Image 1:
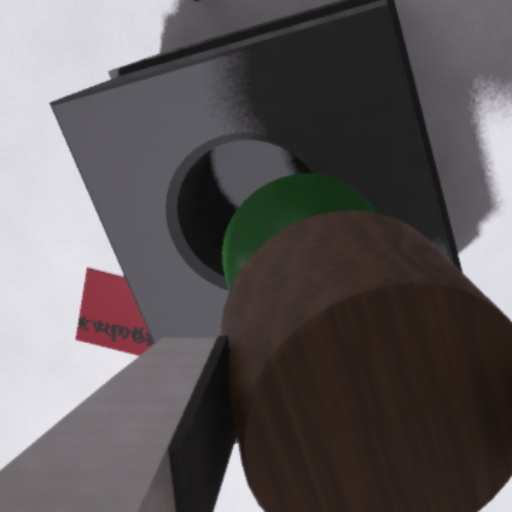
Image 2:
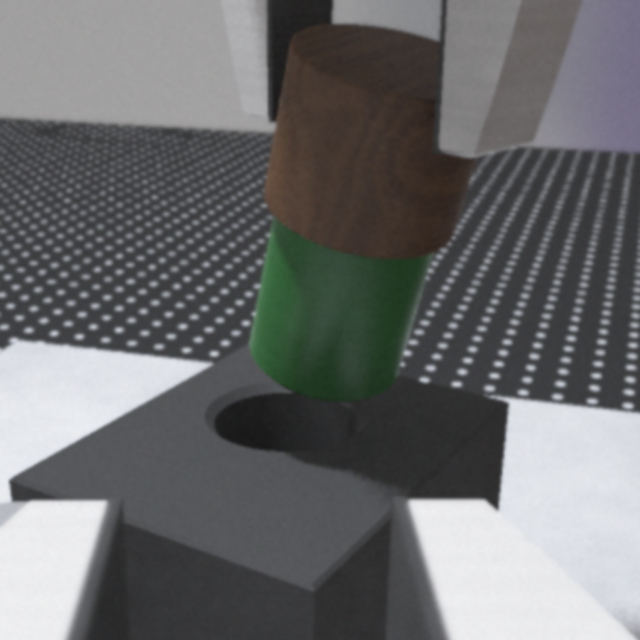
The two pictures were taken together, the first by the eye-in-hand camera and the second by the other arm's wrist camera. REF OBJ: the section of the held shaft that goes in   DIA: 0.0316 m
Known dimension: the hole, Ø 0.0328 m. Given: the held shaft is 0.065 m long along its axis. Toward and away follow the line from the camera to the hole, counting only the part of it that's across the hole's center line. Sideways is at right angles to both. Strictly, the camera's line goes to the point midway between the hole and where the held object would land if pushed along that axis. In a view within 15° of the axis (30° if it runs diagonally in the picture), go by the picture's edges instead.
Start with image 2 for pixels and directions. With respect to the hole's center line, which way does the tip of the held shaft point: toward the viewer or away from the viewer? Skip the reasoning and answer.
away
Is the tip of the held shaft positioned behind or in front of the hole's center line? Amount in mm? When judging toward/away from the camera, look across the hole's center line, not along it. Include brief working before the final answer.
Image 2: tip at (322, 362), hole at (285, 414)
Image 1: tip at (303, 249), hole at (251, 217)
Let g be the gap along the axis, d the offset away from image 2's camera, and s the offset to the right in image 2
s ≈ 7.9 mm
In image 2 it looks 10.9 mm out along the axis: 0.9 g + 0.43 d - 0.01 s = 10.9
In image 1 it looks 11.9 mm across the axis (right is positive): -0.97 d + 0.24 s = 11.9
Solving: g = 17.1 mm, d = -10.3 mm
Answer: 10.3 mm in front
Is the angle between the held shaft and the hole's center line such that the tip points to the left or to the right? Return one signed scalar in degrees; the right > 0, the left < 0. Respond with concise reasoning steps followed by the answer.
Tip at (322, 362)
50 mm back along its center line: (376, 138)
If it were straight, that would be at (326, 119)
The difference has a component of 48.8 px to the right
At about 5.39 px/mm, that's 48.8 / 5.39 = 9.1 mm
Its back end leans asin(9.1 / 50) = 10° that way, so its tip points to the left
Answer: -10
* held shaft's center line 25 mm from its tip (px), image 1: (329, 299)
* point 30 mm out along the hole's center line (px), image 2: (285, 287)
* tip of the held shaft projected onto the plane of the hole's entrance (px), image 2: (321, 434)
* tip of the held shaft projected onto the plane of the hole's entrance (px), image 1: (310, 223)
